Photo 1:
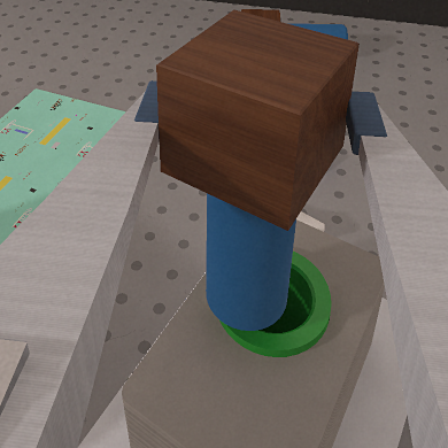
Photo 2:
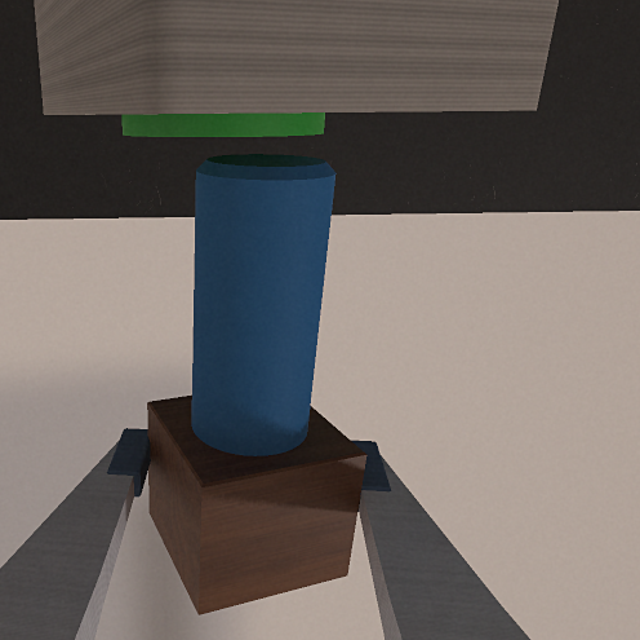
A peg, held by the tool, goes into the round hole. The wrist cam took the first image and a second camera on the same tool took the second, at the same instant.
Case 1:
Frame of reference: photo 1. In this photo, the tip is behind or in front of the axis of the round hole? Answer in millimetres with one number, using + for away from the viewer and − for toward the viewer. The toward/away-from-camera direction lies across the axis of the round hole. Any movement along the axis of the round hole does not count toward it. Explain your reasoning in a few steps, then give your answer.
Photo 1: tip at (246, 296), round hole at (272, 293)
Photo 2: tip at (265, 159), round hole at (221, 133)
Let g be the gap along the axis, d the offset away from photo 1's camera, and s the offset to the right in photo 1
s ≈ -8.7 mm
In photo 1 it looks -2.3 mm out along the axis: 0.58 g + 0.81 d + 0.03 s = -2.3
In photo 2 it looks 4.7 mm out along the axis: 1.0 g - 0.03 d = 4.7
Solving: g = 4.5 mm, d = -5.8 mm
Answer: -5.8
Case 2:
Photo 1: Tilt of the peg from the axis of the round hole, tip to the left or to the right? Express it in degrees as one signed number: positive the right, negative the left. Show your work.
Tip at (246, 296)
50 mm back along its center line: (253, 181)
If it were straight, that would be at (250, 185)
The difference has a component of 2.8 px to the right
At about 3.5 px/mm, that's 2.8 / 3.5 = 0.8 mm
Its tail end leans asin(0.8 / 50) = 1° that way, so its tip points to the left
Answer: -1
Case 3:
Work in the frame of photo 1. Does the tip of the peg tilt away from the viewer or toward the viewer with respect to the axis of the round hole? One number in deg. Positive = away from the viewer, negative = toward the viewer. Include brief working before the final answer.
If it were straight, the peg would be seen about 35° from end-on
It's seen about 37° from end-on
Its tail end leans 37 - 35 = 2° away from the viewer, so its tip points toward the viewer
Answer: -2
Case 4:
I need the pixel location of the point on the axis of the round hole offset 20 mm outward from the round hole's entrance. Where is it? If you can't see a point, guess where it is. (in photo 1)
(275, 253)
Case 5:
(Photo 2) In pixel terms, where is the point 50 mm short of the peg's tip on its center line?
(251, 393)
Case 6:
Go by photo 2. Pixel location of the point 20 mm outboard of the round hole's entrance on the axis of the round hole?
(219, 235)
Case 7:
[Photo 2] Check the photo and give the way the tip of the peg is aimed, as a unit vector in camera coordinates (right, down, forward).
[0.00, -0.91, -0.42]
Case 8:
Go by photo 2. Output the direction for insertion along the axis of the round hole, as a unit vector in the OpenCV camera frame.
[-0.01, -0.92, -0.39]
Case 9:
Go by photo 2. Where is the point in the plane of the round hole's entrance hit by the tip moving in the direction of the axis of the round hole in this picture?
(266, 134)
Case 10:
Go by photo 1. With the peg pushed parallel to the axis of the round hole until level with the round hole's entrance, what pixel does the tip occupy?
(245, 305)
